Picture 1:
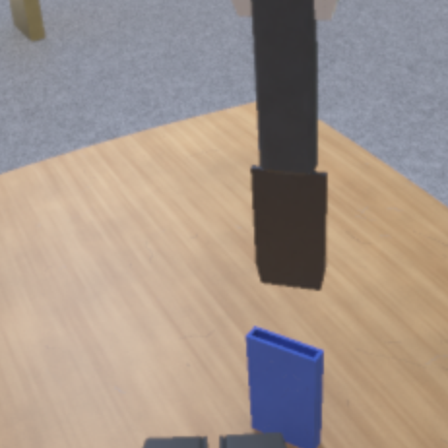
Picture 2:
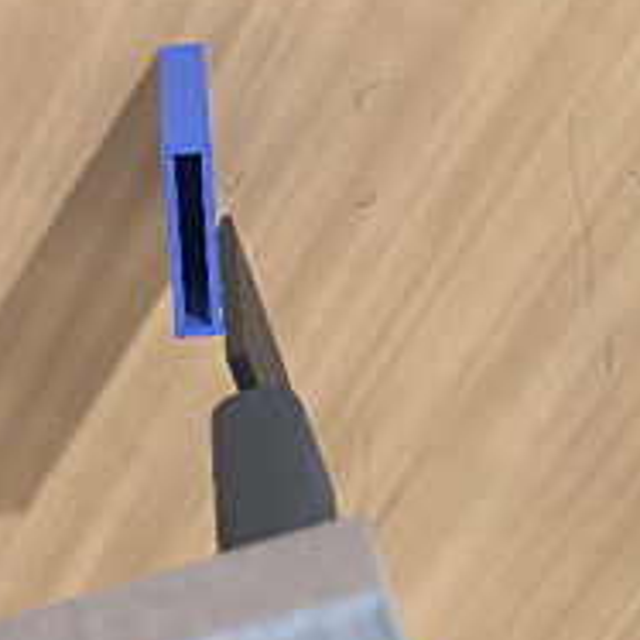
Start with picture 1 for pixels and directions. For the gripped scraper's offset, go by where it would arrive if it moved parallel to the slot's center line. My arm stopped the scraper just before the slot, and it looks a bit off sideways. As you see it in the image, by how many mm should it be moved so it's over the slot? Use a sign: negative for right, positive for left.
+2.5 mm

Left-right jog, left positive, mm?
2.5 mm

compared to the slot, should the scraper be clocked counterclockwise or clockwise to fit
clockwise

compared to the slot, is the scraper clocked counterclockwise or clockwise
counterclockwise

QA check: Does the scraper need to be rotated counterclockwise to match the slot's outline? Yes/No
No

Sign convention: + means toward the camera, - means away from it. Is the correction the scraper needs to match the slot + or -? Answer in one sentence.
The correction is +.

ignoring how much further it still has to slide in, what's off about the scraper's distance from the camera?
it's too far
